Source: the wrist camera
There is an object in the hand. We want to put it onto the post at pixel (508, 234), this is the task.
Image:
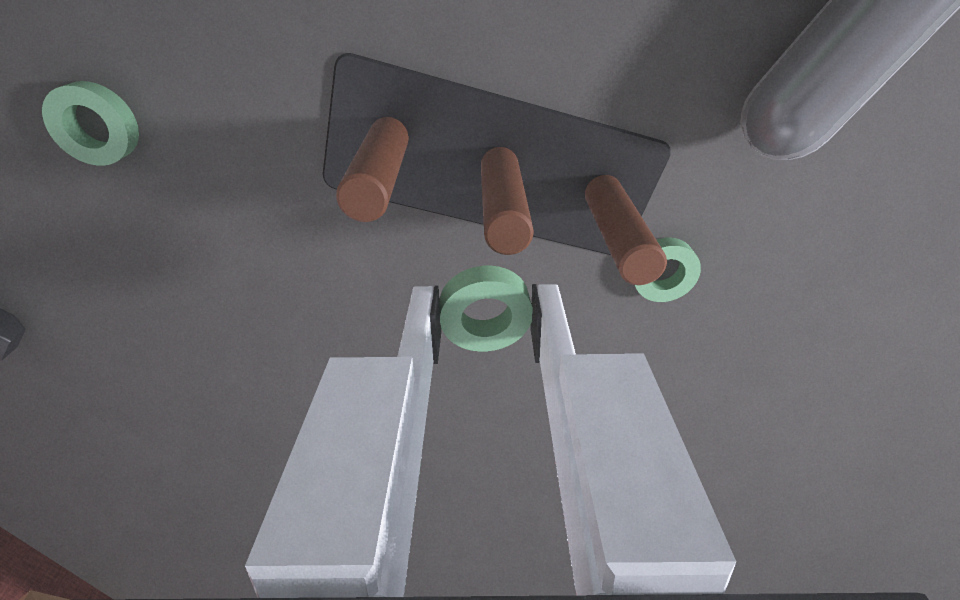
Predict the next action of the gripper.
Swing the object's back end 4 degrees to the left and 6 degrees nearer to the camera, pivoting on its leading end. Move the object 8 mm to the right and 18 mm nearer to the camera. Then push it straight on.
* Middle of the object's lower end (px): [484, 301]
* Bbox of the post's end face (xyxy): [487, 215, 530, 253]
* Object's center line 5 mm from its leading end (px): [486, 313]
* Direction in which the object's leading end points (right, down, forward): [-0.09, -0.64, 0.77]
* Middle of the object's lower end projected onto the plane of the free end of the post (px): [484, 298]
